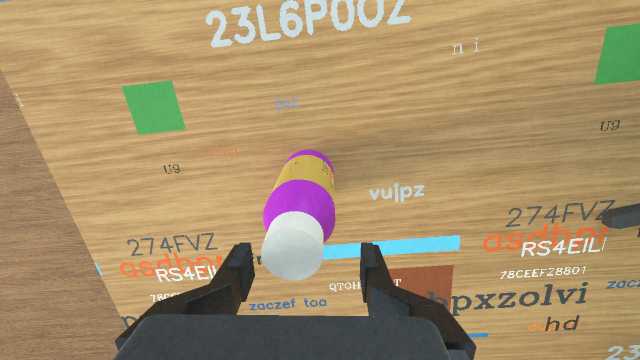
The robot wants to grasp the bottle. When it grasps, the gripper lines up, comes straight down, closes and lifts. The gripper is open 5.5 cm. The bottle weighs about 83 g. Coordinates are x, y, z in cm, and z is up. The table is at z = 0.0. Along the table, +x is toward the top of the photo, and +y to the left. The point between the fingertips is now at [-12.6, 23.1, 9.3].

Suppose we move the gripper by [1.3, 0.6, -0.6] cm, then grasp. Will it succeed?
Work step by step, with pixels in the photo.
Open fingertips: [242, 231] and [349, 231]
Their height above the table: 8.7 cm
Way in: clear.
The fingers overlap it by 2.0 cm from their tips.
Width at the pads: 2.8 cm
Once gripped, the pads press on it about 10° from head-on.
Weight: about 83 g
Center of mass: [303, 199], 0.0 cm horizontally from the middle of where it's gripped
The pads can hold that.
Answer: Yes.

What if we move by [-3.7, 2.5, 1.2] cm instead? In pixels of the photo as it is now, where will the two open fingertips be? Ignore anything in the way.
[207, 330] and [311, 331]

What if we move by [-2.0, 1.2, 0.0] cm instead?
[234, 288] and [335, 289]
